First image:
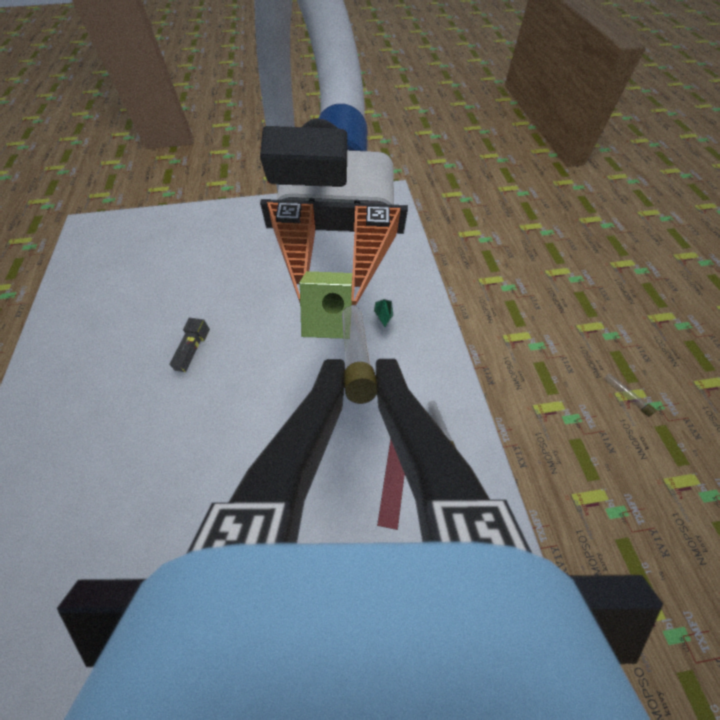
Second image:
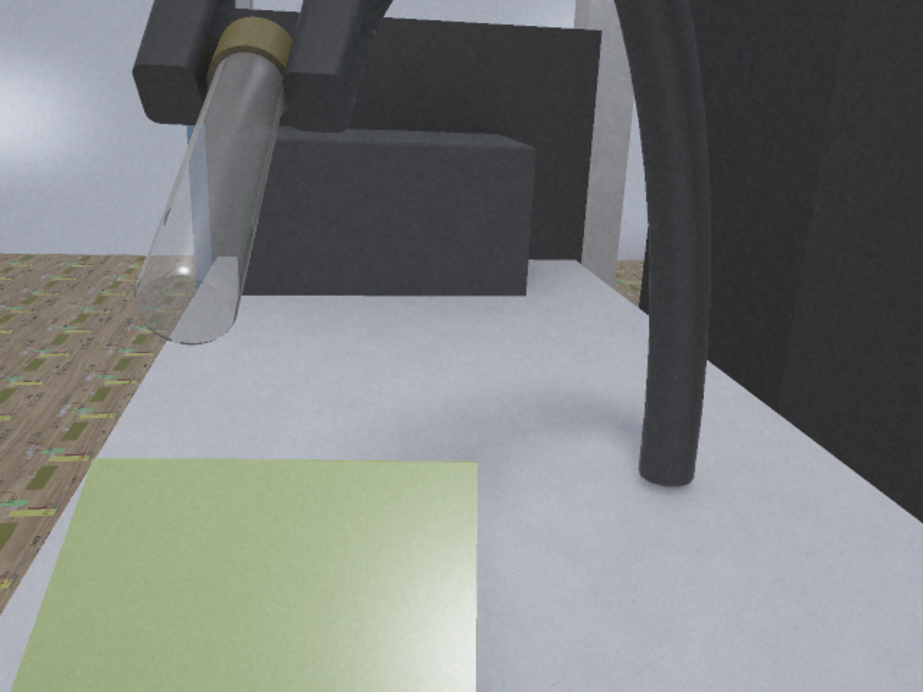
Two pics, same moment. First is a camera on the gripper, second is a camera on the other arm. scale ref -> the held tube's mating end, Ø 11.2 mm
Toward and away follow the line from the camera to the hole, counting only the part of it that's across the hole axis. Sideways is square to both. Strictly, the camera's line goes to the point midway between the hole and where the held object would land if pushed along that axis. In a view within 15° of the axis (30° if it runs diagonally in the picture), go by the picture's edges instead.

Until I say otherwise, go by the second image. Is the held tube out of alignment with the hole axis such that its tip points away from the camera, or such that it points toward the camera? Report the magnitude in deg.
Toward, 9 degrees
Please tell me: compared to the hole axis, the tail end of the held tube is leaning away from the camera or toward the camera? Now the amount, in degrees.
Away, 9 degrees
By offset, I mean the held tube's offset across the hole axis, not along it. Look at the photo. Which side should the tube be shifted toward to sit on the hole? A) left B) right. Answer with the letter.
B
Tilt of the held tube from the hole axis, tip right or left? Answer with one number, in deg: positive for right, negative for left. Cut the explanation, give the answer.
1
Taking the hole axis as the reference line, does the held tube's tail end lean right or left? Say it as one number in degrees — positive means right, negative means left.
-1
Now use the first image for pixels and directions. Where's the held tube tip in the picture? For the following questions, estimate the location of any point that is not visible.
[351, 314]
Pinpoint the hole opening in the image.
[333, 303]
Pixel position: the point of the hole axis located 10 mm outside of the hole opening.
[331, 308]
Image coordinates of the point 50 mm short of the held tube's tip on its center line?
[358, 365]
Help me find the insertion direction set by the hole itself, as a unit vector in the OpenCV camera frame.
[0.00, -0.43, 0.90]
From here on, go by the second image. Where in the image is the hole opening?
[258, 525]
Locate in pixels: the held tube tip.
[184, 311]
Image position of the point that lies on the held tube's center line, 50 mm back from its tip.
[244, 105]
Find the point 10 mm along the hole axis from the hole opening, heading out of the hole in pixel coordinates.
[275, 435]
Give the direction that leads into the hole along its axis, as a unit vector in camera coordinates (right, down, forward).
[-0.01, 0.78, -0.63]
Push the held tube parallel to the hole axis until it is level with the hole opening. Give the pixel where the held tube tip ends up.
[121, 513]
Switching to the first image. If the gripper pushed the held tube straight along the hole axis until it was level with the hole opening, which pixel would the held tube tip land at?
[352, 301]
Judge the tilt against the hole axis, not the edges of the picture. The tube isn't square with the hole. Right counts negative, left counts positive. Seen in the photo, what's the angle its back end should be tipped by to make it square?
6°
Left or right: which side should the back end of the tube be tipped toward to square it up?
Left
